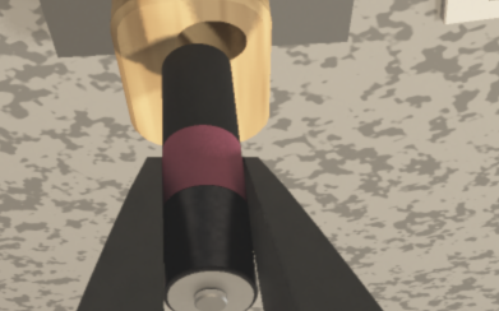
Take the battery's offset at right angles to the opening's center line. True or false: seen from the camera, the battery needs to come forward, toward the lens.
True
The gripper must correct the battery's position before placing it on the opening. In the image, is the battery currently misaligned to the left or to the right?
To the left
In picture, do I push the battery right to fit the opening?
Yes
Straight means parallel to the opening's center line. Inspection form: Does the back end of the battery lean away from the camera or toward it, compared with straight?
The back end leans 13° toward the camera.
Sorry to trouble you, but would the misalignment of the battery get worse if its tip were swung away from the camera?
Yes
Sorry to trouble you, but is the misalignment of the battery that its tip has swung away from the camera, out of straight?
Yes
